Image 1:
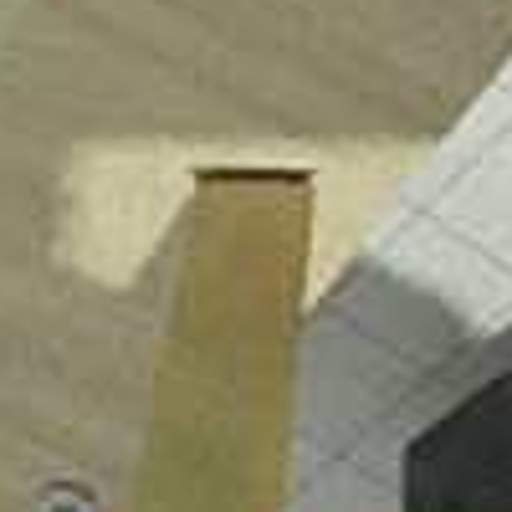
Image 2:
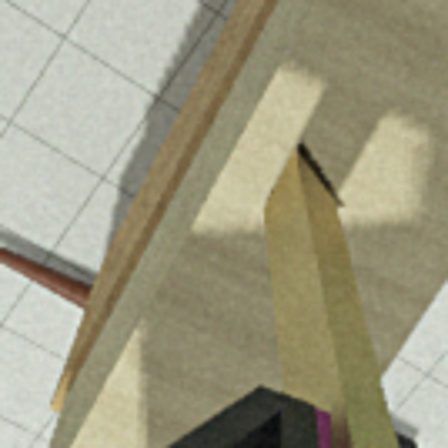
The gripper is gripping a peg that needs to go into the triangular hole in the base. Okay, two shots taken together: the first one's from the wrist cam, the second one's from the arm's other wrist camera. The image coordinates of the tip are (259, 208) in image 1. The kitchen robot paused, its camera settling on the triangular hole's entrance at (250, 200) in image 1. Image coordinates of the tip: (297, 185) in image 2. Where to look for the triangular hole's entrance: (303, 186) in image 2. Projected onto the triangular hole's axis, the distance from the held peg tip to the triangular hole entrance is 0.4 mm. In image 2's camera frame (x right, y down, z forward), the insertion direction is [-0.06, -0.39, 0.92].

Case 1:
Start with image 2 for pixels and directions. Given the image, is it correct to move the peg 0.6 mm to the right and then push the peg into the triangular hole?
No. Tilt the peg's rear end 4 deg to the left, pivoting on its tip. Roll it 3 deg clockwise, as seen from its rear end. Then make that move, and guide it straight in.
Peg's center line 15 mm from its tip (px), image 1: (237, 347)
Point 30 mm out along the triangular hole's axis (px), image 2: (307, 347)
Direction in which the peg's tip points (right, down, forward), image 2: [-0.13, -0.42, 0.90]
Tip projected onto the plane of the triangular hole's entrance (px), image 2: (297, 183)
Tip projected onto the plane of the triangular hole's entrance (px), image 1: (259, 204)
